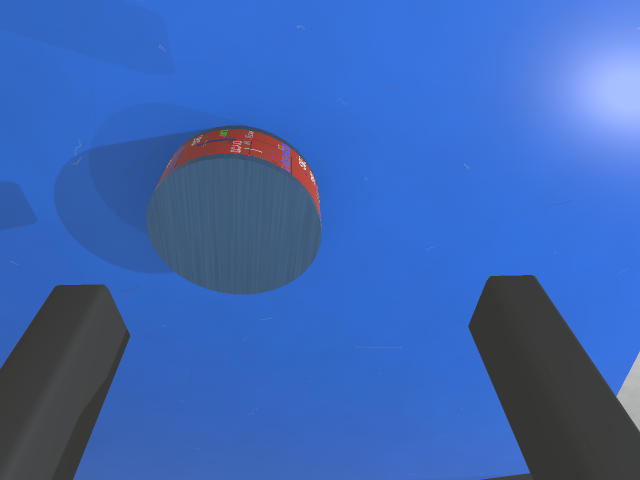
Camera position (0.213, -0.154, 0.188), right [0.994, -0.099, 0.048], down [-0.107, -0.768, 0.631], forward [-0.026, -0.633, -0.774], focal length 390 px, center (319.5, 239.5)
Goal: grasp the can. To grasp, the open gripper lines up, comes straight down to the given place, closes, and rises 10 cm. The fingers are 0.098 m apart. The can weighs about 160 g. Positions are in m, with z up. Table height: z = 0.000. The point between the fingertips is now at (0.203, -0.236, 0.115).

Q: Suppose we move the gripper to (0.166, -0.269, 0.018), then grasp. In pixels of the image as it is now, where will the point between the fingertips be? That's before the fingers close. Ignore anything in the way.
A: (238, 213)

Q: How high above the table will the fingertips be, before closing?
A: 0.018 m

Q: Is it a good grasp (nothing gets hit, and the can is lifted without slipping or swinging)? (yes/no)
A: yes

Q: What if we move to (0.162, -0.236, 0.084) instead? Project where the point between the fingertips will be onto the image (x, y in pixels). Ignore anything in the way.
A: (182, 247)

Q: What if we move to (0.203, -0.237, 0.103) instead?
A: (302, 276)
